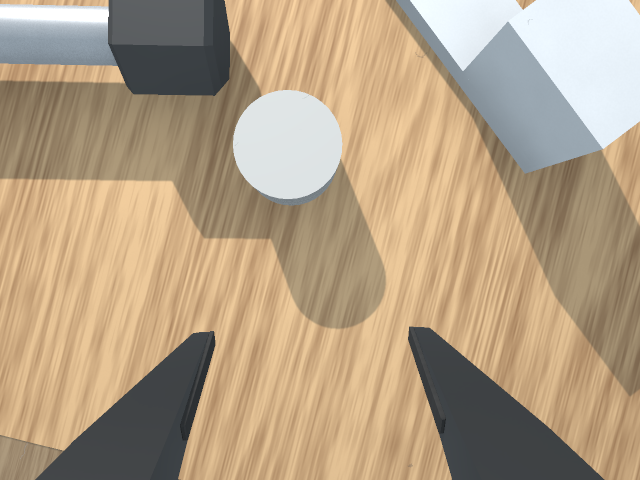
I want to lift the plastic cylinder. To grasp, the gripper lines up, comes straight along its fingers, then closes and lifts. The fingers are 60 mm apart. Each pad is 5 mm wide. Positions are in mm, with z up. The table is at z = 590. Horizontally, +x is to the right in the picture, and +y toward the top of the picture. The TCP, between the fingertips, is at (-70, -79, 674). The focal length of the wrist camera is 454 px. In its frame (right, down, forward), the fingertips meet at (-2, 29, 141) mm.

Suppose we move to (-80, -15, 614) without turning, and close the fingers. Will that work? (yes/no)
yes

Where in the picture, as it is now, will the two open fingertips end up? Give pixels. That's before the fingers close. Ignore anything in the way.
(220, 162) and (356, 160)

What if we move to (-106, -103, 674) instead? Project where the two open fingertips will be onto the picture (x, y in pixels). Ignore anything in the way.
(98, 412) and (293, 407)

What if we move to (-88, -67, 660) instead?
(169, 292) and (346, 288)

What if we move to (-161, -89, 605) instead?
(46, 327) and (178, 325)

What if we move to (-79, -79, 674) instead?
(185, 337) and (379, 332)

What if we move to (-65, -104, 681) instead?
(224, 427) and (428, 421)

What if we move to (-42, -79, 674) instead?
(306, 336) and (498, 332)
